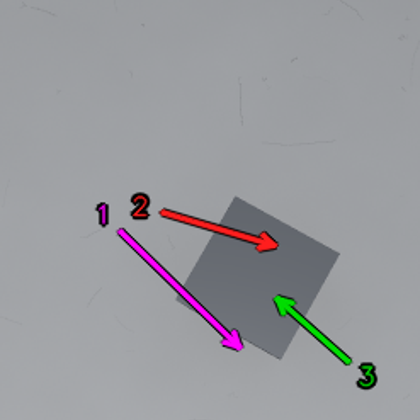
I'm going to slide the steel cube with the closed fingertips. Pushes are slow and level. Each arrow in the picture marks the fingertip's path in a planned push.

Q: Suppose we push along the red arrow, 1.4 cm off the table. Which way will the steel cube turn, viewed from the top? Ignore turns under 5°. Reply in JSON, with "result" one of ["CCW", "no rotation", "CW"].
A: {"result": "CW"}
